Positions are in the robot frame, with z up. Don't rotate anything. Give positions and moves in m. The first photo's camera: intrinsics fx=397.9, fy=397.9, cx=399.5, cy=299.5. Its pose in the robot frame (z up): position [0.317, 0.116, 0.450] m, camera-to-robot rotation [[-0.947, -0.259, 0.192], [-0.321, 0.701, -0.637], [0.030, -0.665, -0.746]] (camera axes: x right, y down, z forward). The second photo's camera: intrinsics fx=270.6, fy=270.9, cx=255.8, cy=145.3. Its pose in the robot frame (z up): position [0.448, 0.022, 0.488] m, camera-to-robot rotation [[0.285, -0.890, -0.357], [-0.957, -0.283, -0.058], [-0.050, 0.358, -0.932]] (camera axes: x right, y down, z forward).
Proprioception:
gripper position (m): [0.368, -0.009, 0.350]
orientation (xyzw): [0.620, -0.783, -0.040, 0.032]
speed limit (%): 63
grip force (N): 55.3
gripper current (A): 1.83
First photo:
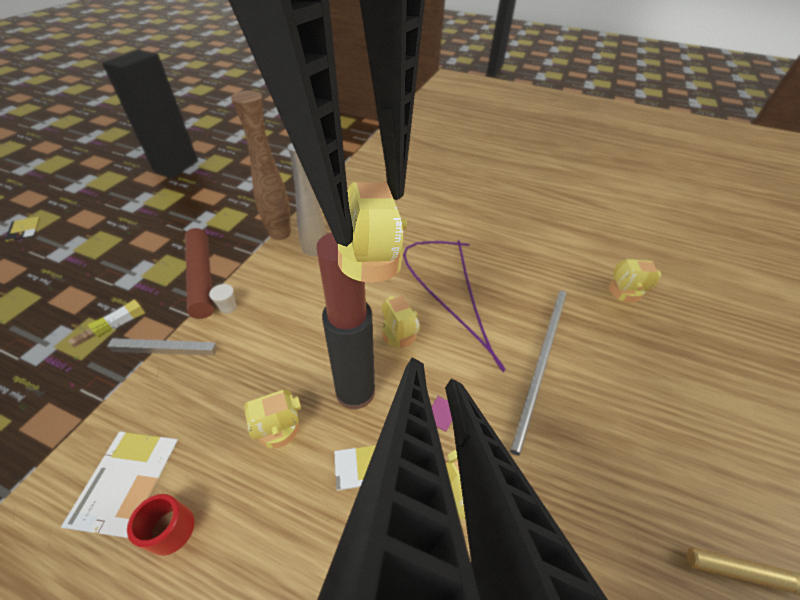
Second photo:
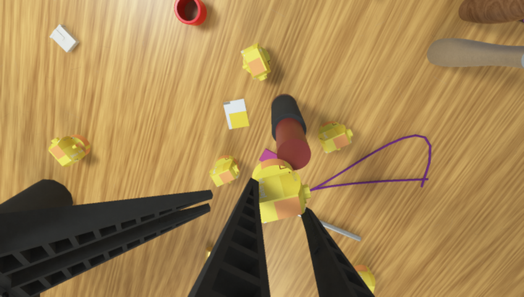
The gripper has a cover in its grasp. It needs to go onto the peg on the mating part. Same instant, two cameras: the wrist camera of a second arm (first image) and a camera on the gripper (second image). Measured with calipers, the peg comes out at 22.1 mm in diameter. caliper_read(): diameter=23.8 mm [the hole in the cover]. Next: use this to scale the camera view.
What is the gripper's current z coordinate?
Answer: 0.350 m

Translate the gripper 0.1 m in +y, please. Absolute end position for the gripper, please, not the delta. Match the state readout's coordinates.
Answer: [0.368, 0.091, 0.350]

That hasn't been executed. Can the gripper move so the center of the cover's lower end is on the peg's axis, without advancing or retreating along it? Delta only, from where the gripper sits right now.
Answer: [0.019, -0.008, 0.000]
